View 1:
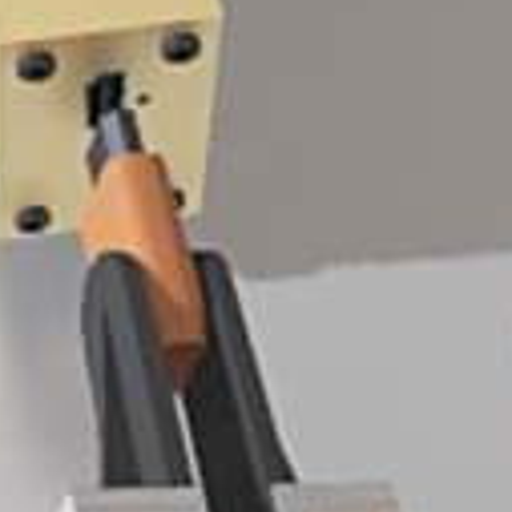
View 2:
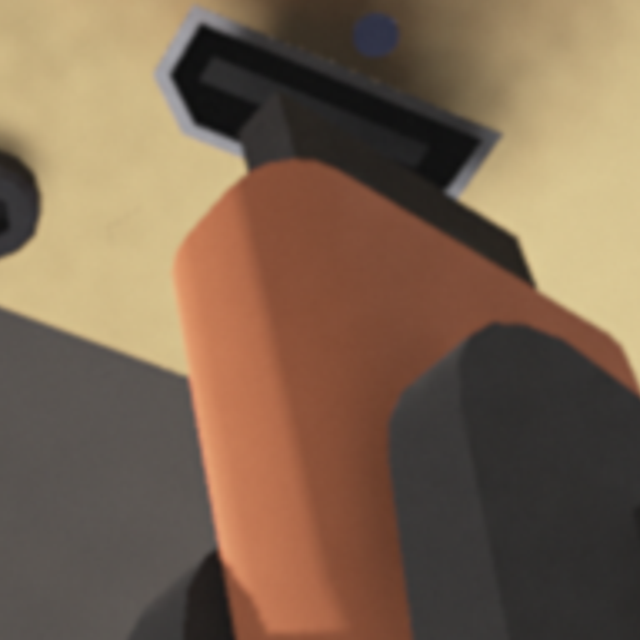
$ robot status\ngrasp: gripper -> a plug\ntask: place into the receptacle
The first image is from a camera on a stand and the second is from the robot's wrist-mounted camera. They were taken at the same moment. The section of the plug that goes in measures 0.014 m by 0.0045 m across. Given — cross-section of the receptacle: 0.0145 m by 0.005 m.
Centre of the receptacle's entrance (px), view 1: (106, 103)
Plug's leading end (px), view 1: (107, 135)
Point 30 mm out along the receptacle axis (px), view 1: (144, 281)
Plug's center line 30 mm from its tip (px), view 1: (155, 319)
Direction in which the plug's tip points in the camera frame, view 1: [-0.19, -0.88, 0.44]
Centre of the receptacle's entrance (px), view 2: (317, 123)
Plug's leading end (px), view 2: (366, 196)
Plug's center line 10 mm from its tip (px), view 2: (408, 332)
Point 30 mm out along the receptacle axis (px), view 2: (381, 590)
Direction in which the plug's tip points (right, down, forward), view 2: [-0.06, -0.58, 0.81]
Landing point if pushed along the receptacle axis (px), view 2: (358, 149)
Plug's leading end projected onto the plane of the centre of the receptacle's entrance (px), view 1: (102, 114)
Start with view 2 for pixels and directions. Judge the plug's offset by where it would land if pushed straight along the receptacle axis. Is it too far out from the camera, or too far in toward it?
Too far out from the camera, 1.8 mm.
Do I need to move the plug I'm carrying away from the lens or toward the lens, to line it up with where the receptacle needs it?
I need to move it toward the lens.
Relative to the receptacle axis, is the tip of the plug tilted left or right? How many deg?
Left, 5°
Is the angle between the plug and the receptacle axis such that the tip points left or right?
Left
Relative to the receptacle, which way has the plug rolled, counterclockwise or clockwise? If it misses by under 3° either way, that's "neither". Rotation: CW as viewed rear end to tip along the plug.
Clockwise
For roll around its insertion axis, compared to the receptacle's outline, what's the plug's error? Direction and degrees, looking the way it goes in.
Clockwise 11°
